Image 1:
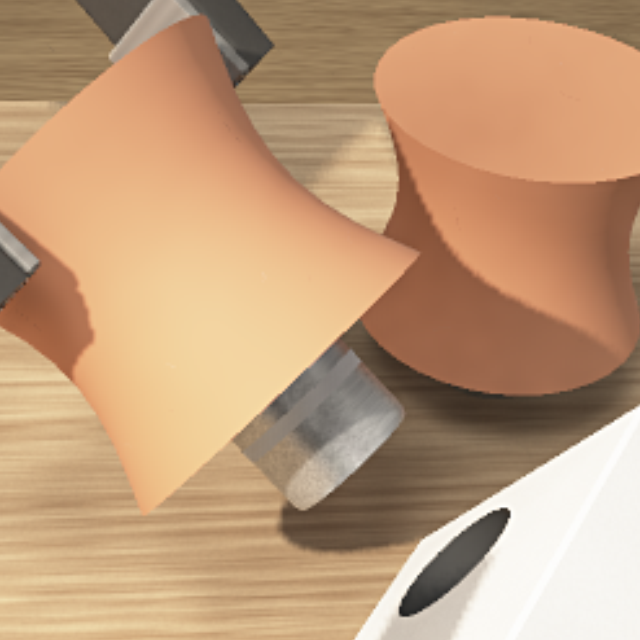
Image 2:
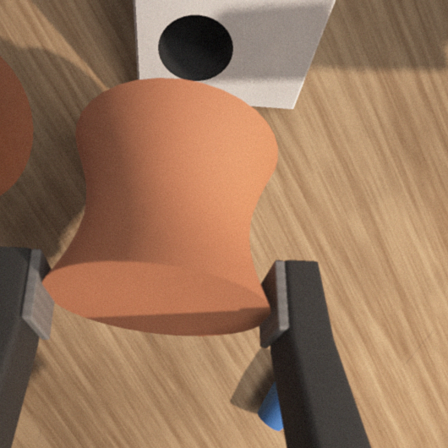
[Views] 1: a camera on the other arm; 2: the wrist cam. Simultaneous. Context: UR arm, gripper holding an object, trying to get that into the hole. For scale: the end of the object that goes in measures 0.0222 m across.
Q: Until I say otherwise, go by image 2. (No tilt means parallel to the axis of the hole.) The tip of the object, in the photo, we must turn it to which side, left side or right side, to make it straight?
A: left

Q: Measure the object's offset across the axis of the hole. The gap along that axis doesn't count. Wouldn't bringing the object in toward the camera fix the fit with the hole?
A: Yes

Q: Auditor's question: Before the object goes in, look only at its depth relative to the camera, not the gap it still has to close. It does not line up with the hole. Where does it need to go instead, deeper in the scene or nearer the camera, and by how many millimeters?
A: Nearer the camera, 3.2 mm

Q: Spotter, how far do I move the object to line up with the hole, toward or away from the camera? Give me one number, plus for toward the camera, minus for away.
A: +3.2 mm

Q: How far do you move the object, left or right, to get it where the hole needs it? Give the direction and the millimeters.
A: 2.8 mm right
